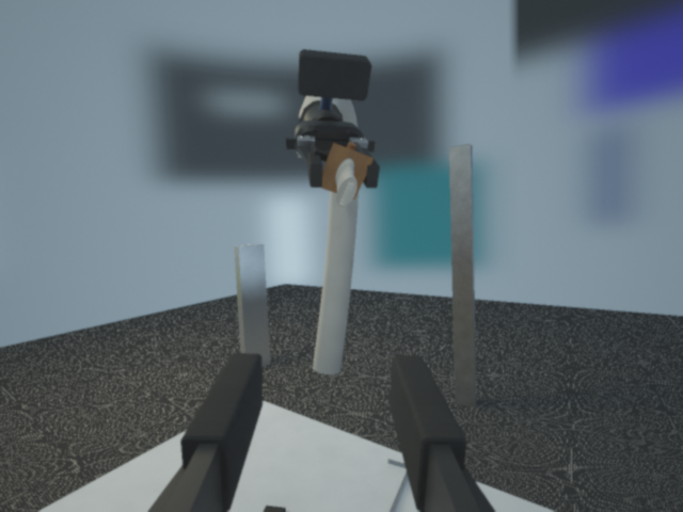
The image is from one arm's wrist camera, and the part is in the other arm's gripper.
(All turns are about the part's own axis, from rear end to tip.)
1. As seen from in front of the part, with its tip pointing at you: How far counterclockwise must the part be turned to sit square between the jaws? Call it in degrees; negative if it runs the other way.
17

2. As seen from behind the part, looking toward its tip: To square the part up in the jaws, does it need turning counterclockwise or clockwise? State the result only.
Clockwise

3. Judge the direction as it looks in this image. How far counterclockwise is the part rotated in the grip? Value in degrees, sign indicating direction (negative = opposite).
-17
